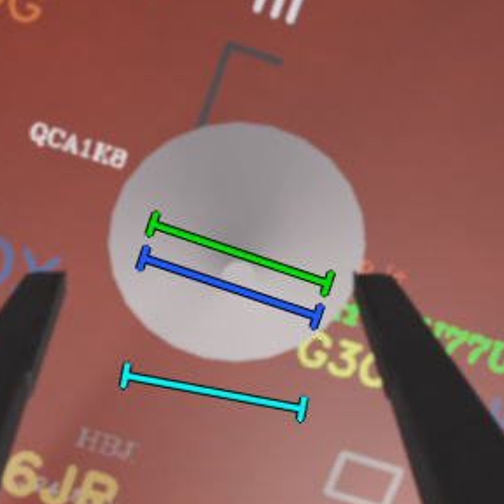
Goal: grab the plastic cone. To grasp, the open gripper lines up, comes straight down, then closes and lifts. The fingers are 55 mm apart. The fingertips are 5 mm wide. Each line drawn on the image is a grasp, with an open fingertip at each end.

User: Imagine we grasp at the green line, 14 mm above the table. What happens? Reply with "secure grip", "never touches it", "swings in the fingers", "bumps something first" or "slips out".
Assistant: slips out
